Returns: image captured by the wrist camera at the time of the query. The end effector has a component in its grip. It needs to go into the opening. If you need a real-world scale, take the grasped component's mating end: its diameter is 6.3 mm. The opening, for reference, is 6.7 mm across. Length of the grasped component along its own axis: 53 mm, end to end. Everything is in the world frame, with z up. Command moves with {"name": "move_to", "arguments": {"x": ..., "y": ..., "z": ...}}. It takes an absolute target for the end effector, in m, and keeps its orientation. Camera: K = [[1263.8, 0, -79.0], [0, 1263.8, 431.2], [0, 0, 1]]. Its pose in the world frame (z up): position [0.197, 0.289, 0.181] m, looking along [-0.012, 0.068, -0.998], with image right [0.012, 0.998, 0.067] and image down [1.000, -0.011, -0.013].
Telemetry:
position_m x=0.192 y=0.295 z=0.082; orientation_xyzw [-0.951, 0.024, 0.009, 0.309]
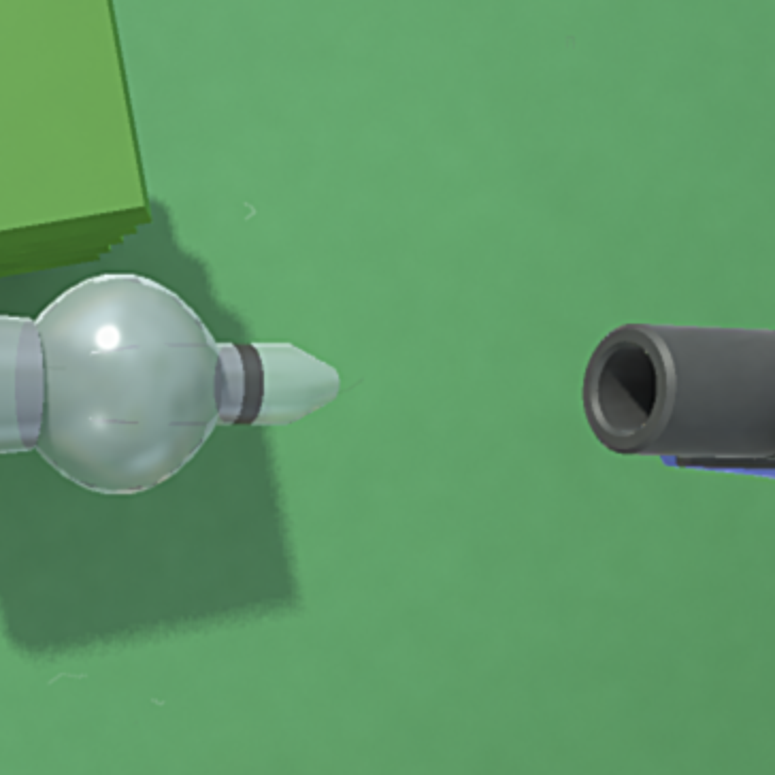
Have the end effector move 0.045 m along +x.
{"name": "move_to", "arguments": {"x": 0.237, "y": 0.295, "z": 0.082}}
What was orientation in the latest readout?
[-0.951, 0.024, 0.009, 0.309]
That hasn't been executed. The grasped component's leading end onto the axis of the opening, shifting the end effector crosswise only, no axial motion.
{"name": "move_to", "arguments": {"x": 0.192, "y": 0.295, "z": 0.088}}
